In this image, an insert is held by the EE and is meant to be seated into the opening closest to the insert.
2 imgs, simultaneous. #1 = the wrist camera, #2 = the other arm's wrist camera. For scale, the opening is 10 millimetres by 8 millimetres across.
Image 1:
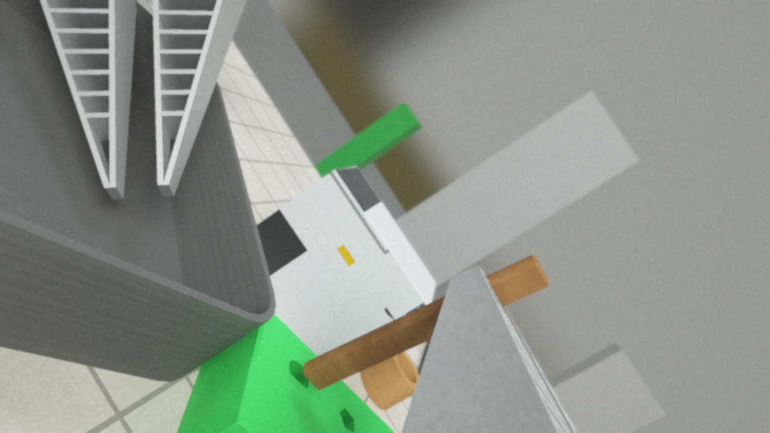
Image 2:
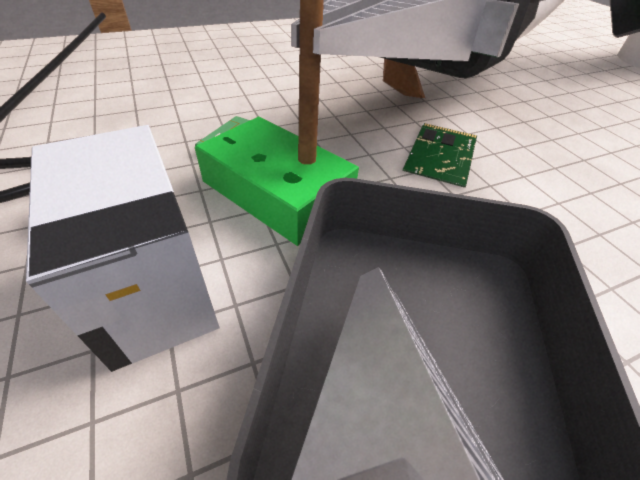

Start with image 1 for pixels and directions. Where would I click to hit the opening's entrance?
(299, 374)

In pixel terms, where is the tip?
(310, 376)

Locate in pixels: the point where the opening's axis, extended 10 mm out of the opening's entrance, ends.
(324, 359)

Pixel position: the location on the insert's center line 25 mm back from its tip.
(381, 343)

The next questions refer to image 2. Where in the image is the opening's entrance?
(292, 177)

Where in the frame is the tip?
(307, 160)

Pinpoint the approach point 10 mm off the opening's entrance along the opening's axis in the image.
(292, 161)

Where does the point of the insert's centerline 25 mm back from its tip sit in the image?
(308, 112)

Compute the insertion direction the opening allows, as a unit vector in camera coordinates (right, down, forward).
[-0.04, 0.68, 0.73]

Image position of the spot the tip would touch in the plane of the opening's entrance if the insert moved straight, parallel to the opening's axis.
(306, 172)

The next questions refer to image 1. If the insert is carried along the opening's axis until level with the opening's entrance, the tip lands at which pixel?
(292, 388)

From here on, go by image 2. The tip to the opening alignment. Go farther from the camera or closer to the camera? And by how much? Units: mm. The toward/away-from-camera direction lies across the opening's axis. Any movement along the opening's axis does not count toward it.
4.3 mm closer

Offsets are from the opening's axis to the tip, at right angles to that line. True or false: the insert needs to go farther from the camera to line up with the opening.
False

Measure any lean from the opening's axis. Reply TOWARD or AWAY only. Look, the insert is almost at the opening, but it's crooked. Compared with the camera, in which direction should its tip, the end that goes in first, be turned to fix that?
AWAY

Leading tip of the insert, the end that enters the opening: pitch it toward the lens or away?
Away

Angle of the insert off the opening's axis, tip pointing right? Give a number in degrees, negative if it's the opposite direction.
-1

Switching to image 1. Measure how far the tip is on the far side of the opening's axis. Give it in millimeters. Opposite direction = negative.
-8.2

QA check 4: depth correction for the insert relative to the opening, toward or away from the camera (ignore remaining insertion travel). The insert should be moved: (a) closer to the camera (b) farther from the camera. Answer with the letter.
b
